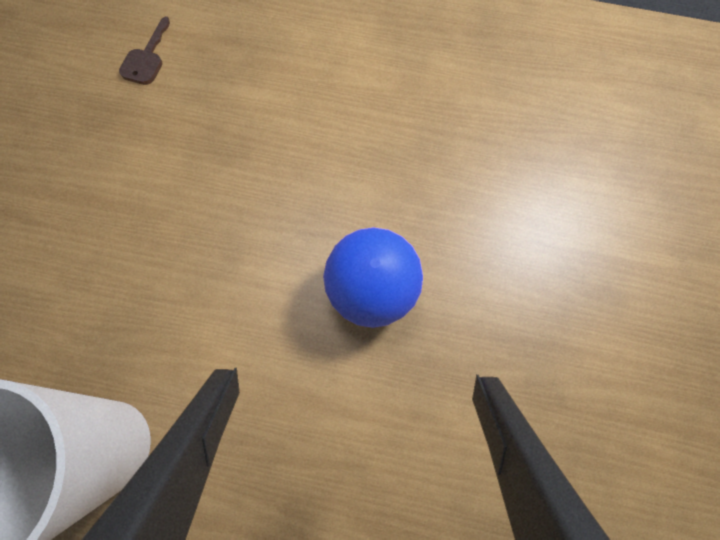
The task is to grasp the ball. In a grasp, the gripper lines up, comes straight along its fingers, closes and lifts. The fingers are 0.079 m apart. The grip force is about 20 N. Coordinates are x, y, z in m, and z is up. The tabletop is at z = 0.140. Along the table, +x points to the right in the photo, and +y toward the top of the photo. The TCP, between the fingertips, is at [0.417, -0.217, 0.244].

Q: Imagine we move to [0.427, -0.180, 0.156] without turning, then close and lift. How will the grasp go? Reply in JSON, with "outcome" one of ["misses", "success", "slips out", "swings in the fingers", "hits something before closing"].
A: {"outcome": "slips out"}

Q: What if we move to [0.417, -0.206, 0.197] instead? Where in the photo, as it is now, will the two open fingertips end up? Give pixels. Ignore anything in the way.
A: [268, 358] and [443, 363]

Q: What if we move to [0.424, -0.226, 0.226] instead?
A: [268, 407] and [481, 413]

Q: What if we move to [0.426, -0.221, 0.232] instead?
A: [271, 394] and [491, 400]

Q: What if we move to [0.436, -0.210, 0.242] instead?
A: [295, 359] and [524, 366]
